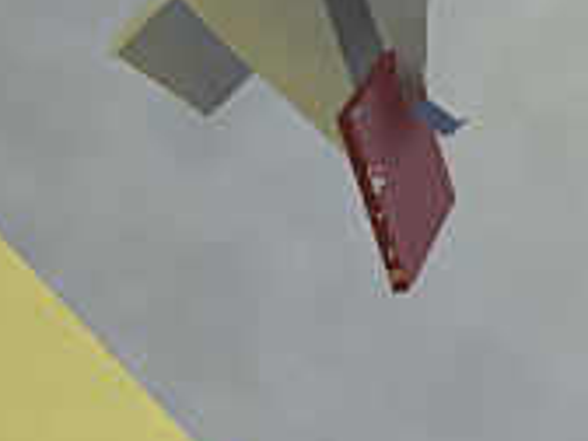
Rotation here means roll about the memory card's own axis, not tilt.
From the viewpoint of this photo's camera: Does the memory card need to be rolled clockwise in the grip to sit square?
no

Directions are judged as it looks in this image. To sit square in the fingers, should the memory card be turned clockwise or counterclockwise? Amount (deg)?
counterclockwise, 28°
